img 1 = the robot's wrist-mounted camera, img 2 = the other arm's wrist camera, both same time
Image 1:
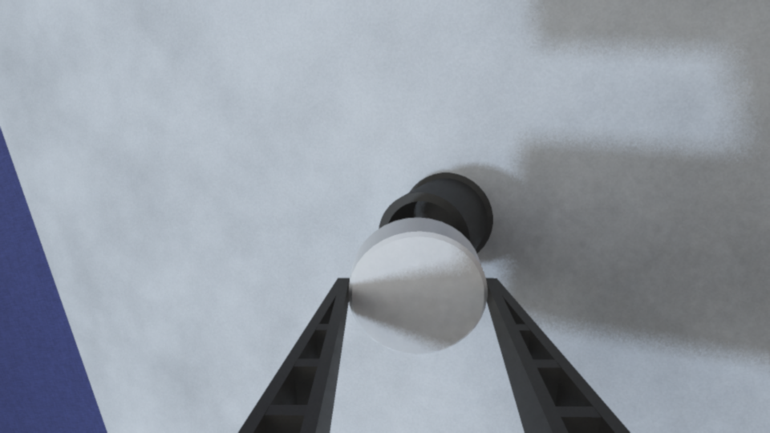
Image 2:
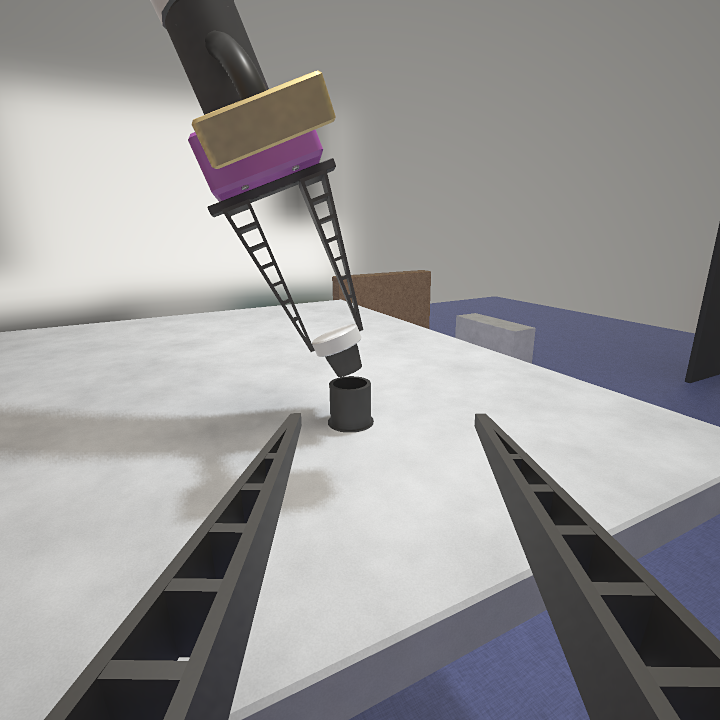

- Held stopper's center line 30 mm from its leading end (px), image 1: [417, 295]
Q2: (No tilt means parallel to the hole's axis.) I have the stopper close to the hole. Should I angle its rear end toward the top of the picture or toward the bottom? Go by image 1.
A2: Top
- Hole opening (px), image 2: [349, 383]
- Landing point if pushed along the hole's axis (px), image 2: [349, 383]
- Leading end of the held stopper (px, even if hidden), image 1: [413, 247]
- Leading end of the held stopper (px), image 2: [349, 370]
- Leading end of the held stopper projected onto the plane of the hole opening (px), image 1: [422, 239]
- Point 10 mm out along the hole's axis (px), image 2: [349, 370]
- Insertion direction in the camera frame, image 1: [0.36, -0.22, 0.91]
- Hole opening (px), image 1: [422, 239]
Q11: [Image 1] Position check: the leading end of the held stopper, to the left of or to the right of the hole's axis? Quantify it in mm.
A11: 0 mm
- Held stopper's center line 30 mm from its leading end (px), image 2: [334, 334]
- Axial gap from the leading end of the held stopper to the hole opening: 10 mm
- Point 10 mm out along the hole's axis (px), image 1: [413, 248]
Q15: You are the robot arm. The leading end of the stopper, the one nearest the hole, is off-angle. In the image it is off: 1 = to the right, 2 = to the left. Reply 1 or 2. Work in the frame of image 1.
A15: 2
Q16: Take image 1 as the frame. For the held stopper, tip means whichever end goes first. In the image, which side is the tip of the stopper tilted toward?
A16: Left
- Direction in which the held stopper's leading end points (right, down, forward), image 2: [0.37, 0.90, 0.23]
